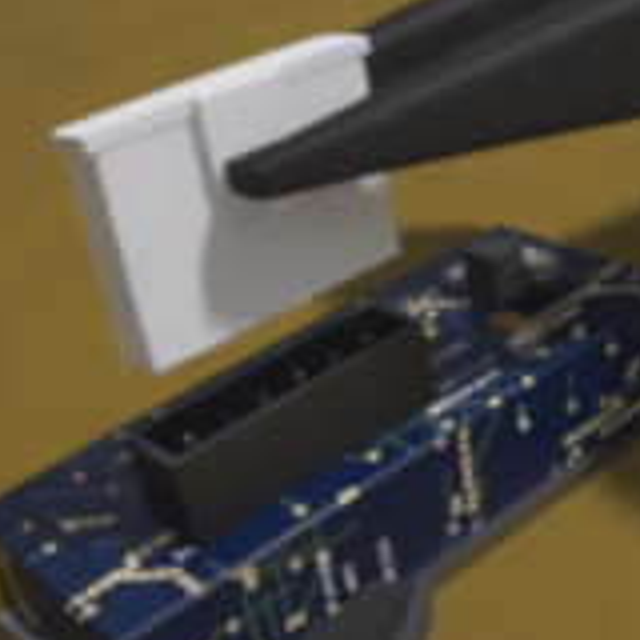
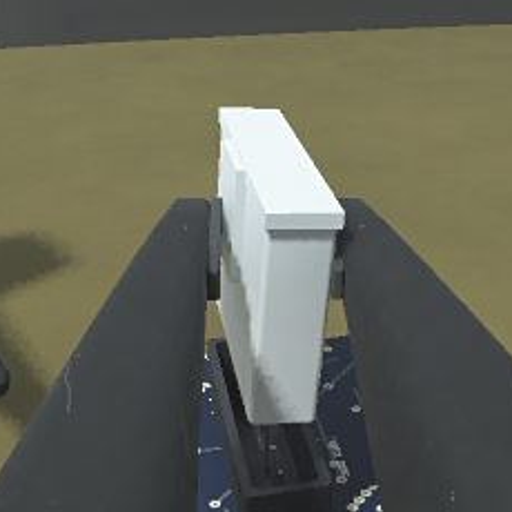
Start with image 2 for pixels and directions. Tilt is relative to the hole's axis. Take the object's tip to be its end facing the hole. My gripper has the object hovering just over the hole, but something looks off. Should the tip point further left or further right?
Further right.
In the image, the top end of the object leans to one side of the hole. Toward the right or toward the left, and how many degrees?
Toward the right, 7°
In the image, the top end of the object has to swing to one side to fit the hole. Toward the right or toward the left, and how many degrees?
Toward the left, 7°
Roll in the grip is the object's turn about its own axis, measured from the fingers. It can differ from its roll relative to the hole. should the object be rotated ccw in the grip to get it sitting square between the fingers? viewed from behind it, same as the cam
no
